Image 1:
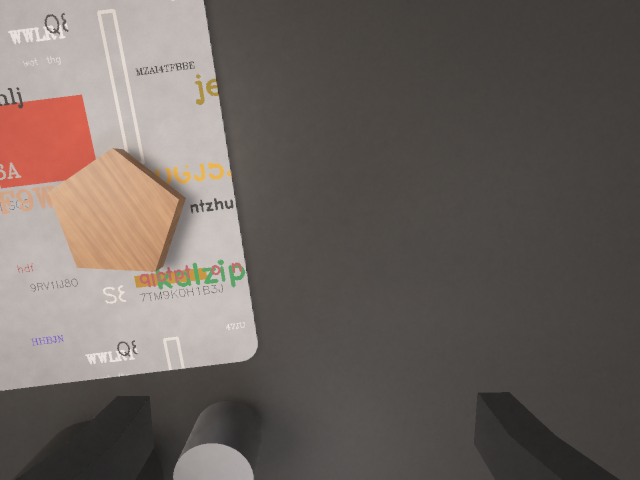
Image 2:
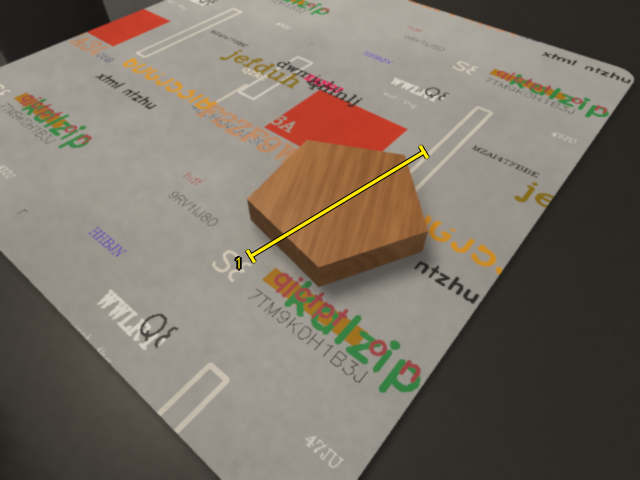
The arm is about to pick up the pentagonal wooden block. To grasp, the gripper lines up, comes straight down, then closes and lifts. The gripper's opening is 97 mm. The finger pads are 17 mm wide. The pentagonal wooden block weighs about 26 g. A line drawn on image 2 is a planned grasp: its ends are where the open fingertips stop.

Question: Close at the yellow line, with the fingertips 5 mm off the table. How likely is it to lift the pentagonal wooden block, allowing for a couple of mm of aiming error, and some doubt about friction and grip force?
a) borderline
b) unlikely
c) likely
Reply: c

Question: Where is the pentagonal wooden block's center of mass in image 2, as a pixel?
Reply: [340, 204]
